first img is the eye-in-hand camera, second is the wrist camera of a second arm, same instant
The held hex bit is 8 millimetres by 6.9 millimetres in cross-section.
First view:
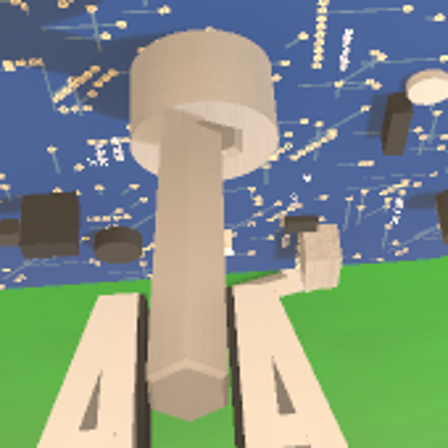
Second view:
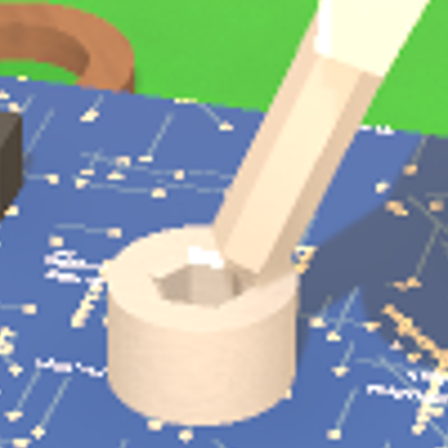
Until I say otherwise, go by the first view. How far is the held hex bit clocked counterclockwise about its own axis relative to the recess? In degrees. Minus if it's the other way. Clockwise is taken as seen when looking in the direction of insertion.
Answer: 0
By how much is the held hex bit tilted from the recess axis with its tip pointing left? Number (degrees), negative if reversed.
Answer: -2
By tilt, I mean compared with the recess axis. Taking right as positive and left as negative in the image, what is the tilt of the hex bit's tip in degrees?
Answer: 2°
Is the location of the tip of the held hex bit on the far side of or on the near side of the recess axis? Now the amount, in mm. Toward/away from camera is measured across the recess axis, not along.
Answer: Near side, 3.9 mm
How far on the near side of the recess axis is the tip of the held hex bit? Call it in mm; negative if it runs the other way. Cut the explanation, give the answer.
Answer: 3.9
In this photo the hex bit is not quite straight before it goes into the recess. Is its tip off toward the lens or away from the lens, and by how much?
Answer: Away from the lens, 22°
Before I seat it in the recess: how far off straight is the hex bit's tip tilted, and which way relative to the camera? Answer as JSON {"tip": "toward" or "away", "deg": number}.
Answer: {"tip": "away", "deg": 22}
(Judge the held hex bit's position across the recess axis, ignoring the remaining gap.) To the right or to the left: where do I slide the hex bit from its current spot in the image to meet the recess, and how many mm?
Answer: To the right, 1.6 mm
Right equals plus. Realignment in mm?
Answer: 1.6 mm
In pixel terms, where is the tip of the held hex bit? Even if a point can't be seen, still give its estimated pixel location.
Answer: (191, 146)
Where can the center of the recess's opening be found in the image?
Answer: (205, 144)
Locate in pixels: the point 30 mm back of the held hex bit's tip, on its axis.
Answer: (189, 339)
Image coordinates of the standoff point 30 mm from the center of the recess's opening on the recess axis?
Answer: (218, 386)
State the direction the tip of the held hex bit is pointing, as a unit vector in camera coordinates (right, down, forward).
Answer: [-0.05, -0.55, 0.84]
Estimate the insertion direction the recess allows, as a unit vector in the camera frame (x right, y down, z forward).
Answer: [-0.08, -0.82, 0.57]
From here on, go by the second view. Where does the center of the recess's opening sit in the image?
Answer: (202, 277)
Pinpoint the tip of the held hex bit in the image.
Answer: (246, 250)
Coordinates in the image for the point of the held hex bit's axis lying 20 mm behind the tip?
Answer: (331, 82)
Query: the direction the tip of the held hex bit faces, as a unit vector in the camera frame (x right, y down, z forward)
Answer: [-0.32, 0.63, 0.71]
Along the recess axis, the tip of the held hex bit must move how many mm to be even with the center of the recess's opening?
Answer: 2.7 mm
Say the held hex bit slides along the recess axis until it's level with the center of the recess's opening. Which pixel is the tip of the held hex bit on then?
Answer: (246, 275)
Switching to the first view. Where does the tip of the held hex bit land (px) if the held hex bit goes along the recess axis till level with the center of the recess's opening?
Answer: (190, 127)
